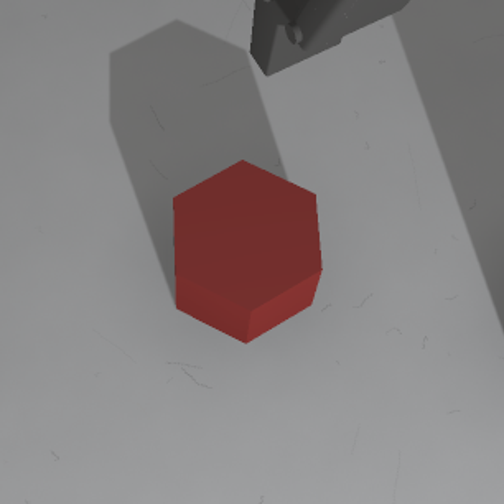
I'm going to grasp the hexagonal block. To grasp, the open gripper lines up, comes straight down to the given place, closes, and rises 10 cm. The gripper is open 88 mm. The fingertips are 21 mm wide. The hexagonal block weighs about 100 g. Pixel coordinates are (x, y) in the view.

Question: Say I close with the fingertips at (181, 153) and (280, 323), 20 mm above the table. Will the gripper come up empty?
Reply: No
